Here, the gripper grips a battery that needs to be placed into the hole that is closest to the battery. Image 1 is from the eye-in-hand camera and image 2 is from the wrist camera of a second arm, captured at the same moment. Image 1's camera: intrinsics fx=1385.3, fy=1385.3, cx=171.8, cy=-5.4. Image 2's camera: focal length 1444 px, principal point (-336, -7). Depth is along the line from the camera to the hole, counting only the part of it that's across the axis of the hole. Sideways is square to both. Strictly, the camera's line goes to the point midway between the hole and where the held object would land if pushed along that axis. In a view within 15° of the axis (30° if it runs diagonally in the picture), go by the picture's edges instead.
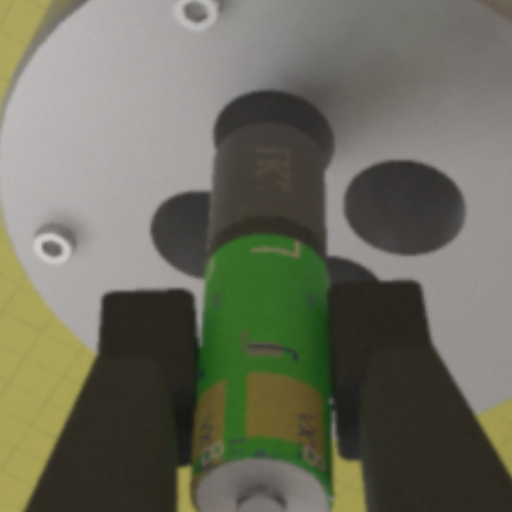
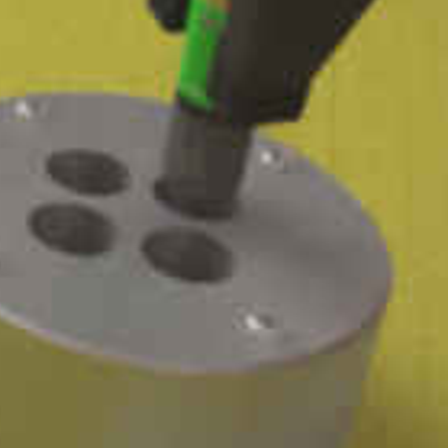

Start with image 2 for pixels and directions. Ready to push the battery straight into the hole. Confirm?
No. Tilt the battery's tail end 8° away from the camera, pivoting on its leading end. Then guide it straight in.
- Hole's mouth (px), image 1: (273, 140)
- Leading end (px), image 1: (268, 164)
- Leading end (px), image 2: (200, 174)
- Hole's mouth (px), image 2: (197, 195)
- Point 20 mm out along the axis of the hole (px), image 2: (217, 102)
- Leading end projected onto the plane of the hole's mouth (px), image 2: (196, 195)
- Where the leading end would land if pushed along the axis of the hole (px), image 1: (273, 142)
